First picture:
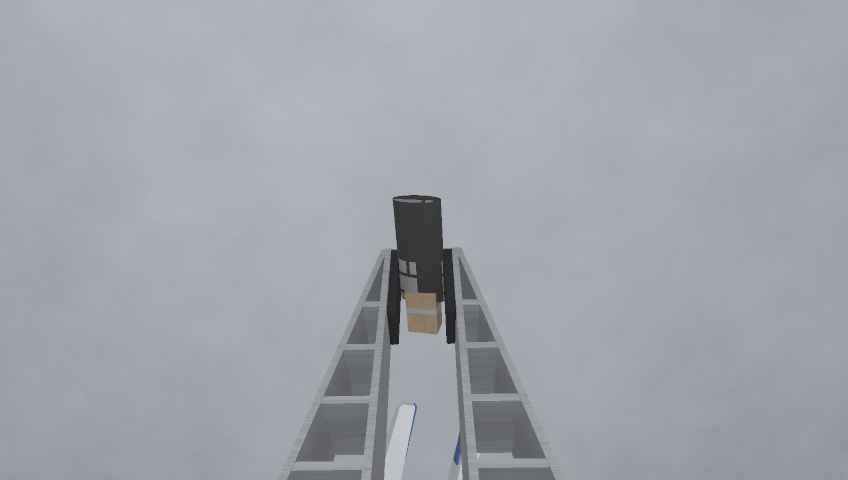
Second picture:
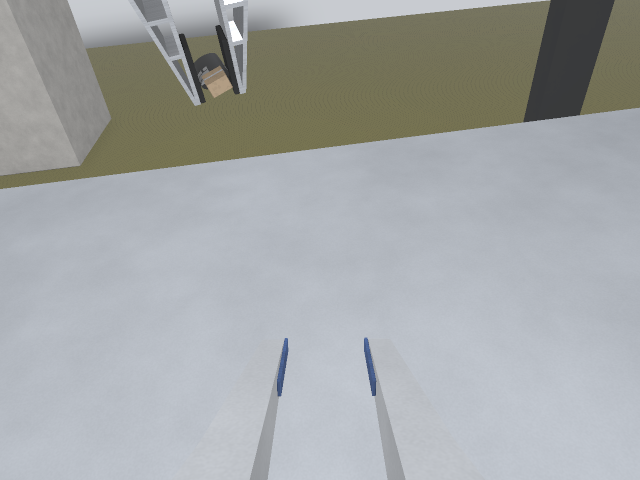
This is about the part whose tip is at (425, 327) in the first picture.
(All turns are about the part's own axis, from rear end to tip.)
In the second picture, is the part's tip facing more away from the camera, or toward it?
toward
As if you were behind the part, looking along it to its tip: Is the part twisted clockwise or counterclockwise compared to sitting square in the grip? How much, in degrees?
clockwise, 14.6°
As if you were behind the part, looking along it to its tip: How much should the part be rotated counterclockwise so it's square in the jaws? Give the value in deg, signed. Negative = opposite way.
14.6
